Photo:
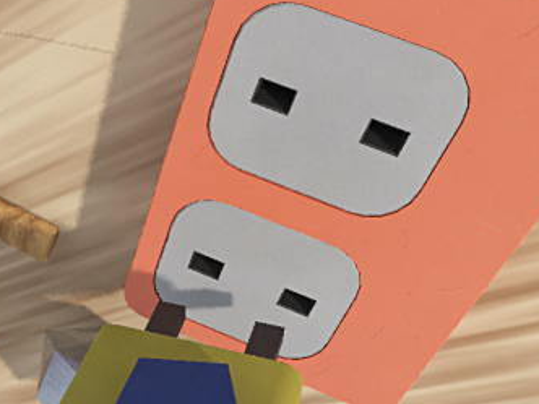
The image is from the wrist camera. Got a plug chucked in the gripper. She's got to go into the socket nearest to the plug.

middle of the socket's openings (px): (250, 284)
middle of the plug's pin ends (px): (220, 318)
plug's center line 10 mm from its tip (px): (207, 349)
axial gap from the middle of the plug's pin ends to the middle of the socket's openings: 11.6 mm
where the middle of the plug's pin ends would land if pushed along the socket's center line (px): (233, 288)
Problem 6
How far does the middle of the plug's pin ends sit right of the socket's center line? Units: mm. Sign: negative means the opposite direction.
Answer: -3.4
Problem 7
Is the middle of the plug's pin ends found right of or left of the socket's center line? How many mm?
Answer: 3.4 mm left
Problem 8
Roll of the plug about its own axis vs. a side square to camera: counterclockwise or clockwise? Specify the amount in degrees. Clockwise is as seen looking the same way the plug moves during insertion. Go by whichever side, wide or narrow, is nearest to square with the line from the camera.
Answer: 14° counterclockwise
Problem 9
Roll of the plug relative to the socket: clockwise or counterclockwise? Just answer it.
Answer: counterclockwise
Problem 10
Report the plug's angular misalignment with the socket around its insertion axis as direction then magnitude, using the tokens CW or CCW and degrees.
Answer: CCW 15
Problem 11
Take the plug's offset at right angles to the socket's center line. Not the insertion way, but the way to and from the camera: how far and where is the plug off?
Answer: 3.0 mm too far from the camera
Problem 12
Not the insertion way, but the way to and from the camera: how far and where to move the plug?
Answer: 3.0 mm closer to the camera
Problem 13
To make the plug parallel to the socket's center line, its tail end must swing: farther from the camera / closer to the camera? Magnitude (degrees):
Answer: 6° closer
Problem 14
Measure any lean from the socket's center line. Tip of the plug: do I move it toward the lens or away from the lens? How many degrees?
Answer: Away from the lens, 6°
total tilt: 6°
